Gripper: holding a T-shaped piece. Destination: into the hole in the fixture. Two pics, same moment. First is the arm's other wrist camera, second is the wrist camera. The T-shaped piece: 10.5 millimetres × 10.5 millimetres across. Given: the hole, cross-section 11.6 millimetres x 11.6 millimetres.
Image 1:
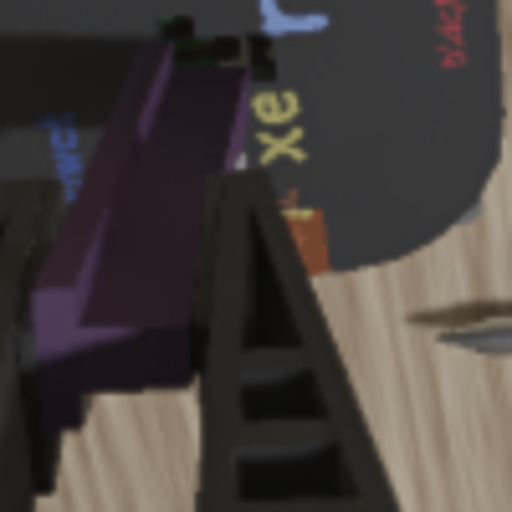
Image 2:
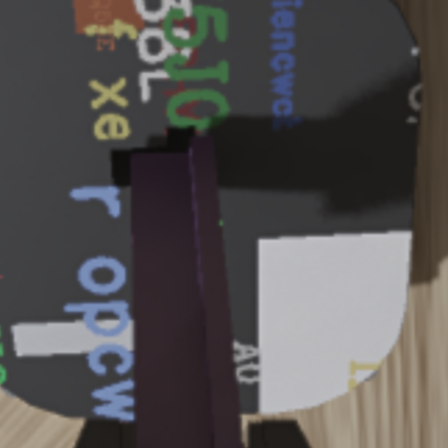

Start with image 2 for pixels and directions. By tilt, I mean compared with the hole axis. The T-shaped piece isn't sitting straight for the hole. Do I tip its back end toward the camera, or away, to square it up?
Toward
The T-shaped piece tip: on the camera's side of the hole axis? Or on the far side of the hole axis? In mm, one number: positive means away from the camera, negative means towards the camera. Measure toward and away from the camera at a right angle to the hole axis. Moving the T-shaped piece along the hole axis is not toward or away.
-1.4
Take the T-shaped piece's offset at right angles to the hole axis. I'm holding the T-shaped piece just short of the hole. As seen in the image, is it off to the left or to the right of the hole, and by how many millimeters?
To the right, 2.2 mm
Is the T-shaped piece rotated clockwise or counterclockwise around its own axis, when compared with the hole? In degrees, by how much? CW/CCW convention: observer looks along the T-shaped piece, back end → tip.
4 degrees clockwise
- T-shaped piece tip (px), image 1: (197, 90)
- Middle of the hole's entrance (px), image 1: (218, 61)
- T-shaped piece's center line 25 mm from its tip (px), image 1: (170, 176)
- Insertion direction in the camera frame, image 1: [-0.02, -0.44, 0.90]
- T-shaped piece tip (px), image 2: (170, 166)
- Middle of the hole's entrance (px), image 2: (154, 166)
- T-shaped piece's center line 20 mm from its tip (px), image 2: (177, 288)
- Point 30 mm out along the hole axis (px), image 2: (157, 301)
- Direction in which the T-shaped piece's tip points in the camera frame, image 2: [-0.02, -0.67, 0.74]
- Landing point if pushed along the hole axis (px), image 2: (170, 156)
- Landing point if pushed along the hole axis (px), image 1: (198, 75)
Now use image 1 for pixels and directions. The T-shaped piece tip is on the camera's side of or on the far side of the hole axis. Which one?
Far side
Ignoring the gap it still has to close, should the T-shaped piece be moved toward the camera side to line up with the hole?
Yes
